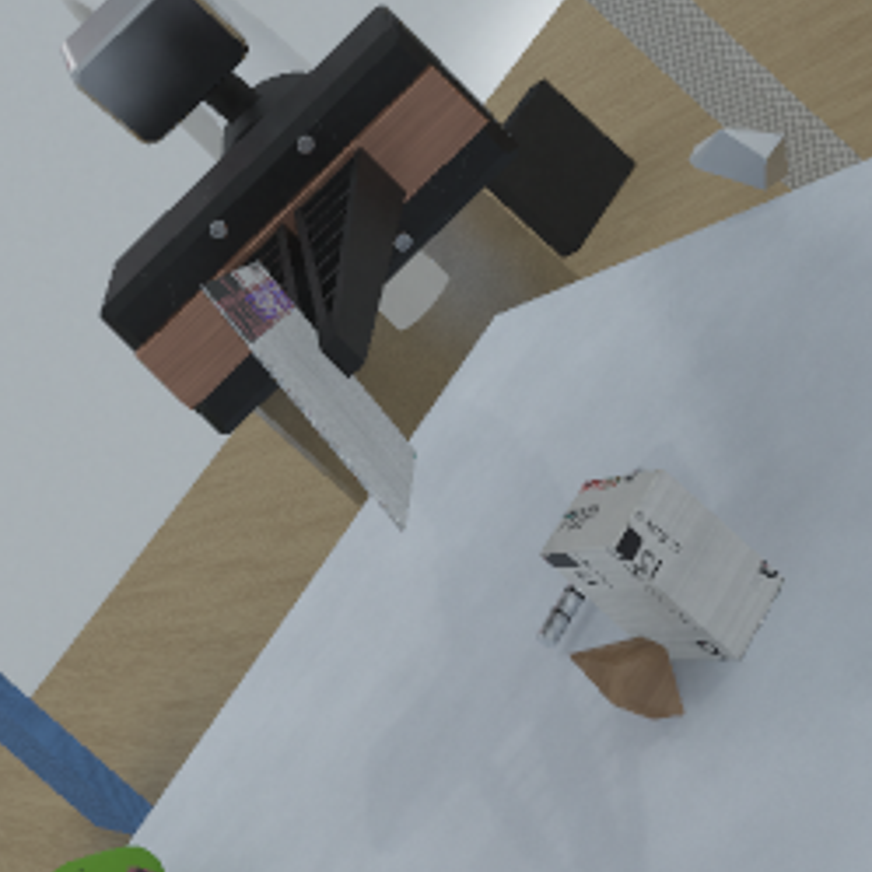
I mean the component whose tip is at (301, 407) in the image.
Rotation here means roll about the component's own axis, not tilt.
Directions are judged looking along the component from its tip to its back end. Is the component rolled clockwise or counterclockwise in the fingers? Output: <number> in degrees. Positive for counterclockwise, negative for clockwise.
-3
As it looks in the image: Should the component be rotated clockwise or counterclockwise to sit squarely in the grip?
counterclockwise
